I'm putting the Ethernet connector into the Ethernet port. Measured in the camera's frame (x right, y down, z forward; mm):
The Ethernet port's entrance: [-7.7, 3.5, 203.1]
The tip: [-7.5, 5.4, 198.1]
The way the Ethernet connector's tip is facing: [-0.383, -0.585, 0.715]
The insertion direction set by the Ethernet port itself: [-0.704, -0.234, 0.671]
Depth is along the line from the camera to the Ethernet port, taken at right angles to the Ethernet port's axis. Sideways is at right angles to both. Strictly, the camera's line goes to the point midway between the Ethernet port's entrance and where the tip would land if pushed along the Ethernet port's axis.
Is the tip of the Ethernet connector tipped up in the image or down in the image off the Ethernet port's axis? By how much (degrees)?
up, 26°

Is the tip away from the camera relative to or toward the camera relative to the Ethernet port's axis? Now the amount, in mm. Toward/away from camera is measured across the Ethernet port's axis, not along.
toward, 3.0 mm

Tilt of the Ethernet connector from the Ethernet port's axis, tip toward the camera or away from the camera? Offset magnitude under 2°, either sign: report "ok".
away

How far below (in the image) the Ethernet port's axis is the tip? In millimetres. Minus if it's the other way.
1.9
